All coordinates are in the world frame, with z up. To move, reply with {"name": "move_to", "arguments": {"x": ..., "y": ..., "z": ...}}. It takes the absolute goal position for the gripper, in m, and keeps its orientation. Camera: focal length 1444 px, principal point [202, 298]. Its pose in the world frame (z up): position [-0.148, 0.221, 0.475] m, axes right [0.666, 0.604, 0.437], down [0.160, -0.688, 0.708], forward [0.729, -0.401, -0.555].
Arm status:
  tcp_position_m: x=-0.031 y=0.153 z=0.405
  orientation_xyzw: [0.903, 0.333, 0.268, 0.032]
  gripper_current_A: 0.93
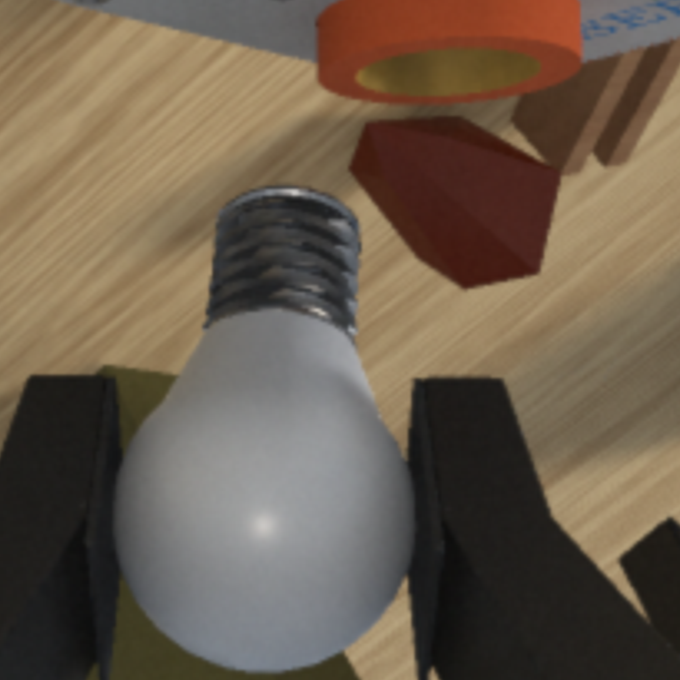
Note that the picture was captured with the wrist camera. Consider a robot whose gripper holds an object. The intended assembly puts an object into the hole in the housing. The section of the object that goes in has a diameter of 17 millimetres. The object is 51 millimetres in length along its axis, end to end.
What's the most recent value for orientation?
[0.903, 0.333, 0.268, 0.032]
